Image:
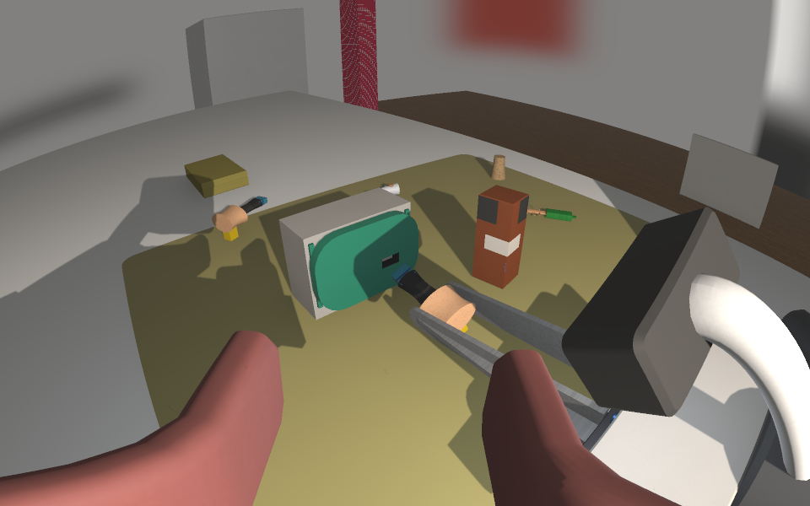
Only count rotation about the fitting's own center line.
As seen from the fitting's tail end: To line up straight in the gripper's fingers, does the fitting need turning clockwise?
yes
